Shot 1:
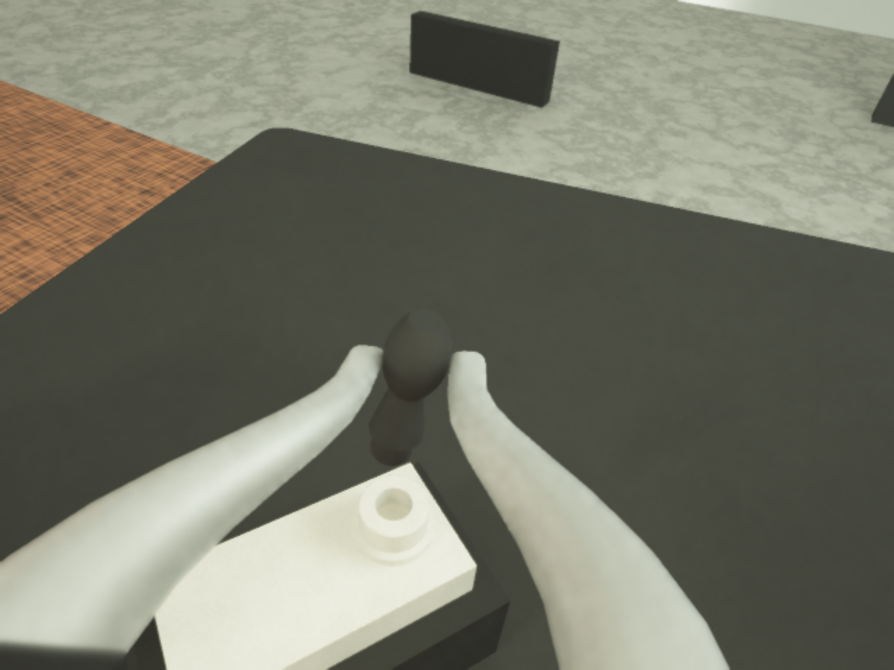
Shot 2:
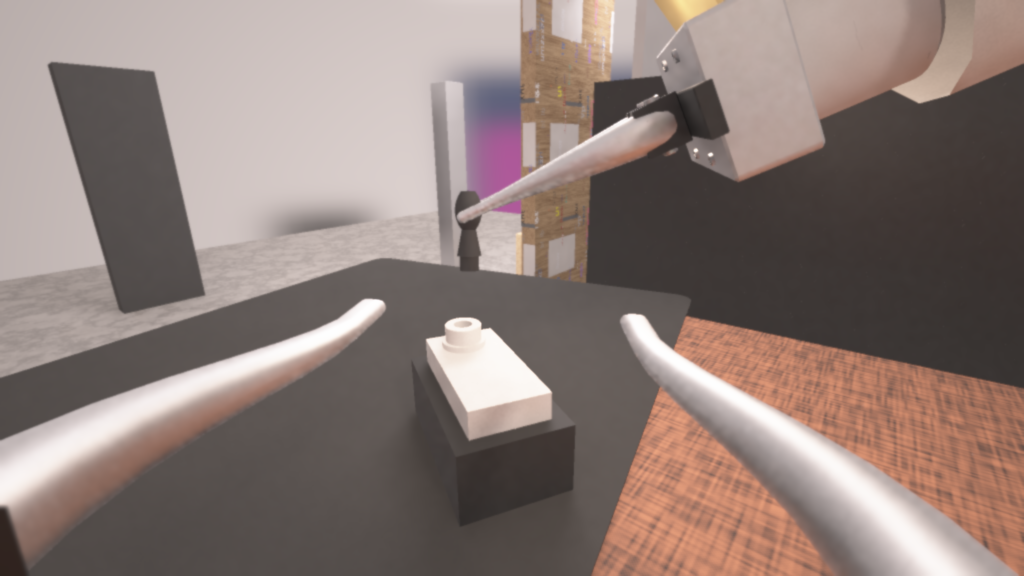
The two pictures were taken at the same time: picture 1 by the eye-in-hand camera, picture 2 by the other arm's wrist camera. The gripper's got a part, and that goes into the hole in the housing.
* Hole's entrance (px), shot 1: [393, 504]
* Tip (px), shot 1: [390, 449]
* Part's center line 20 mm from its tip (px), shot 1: [407, 390]
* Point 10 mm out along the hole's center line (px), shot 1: [394, 482]
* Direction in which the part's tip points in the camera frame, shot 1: [-0.22, 0.75, 0.62]
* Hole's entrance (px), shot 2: [462, 324]
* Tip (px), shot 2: [469, 270]
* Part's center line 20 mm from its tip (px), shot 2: [468, 231]
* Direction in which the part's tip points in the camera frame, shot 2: [0.01, 0.99, 0.14]
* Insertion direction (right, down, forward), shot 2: [0.01, 0.95, 0.30]
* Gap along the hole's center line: 29.8 mm
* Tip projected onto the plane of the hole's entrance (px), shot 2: [471, 325]
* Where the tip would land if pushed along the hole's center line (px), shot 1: [389, 520]

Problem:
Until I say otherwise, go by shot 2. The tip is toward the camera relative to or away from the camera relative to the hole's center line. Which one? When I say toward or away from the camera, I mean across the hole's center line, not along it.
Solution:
Toward

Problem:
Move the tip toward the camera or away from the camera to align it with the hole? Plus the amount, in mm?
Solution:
1.9 mm away

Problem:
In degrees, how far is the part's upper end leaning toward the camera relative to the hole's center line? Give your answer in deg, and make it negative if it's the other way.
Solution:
-9.7

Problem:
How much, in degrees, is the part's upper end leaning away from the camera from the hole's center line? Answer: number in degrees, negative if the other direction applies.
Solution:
+9.7

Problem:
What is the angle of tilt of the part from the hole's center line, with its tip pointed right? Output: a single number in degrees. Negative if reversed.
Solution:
-1.3

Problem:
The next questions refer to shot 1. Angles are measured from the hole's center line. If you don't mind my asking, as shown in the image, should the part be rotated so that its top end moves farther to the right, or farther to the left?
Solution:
Its top end should move 9.8° farther to the left.

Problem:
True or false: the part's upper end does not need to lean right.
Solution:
true
